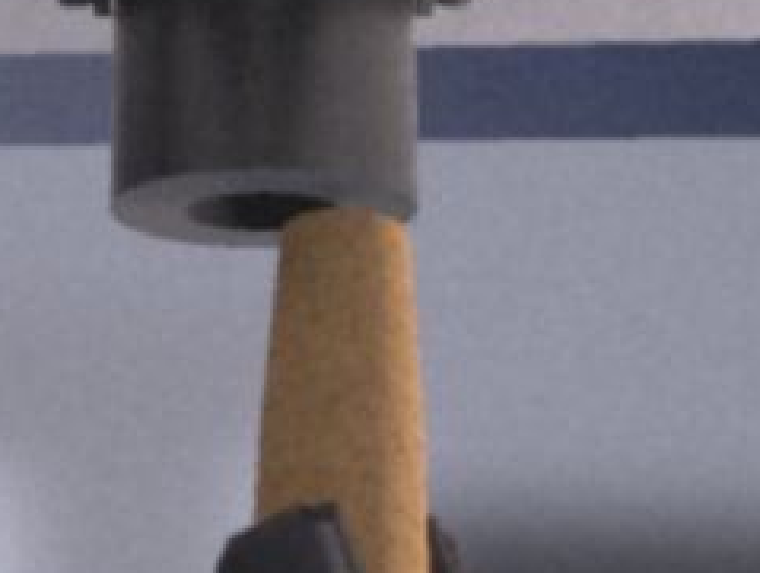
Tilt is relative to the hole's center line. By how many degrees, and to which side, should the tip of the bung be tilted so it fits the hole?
2° to the left
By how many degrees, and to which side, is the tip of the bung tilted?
2° to the right
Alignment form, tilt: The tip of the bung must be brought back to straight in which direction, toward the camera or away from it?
The tip must be brought back 13° toward the camera.
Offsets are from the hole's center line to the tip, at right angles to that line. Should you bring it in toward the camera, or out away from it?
Out away from it
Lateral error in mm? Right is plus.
7 mm
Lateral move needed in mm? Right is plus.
-7 mm
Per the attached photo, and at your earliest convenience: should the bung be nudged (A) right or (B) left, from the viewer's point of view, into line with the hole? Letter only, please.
B
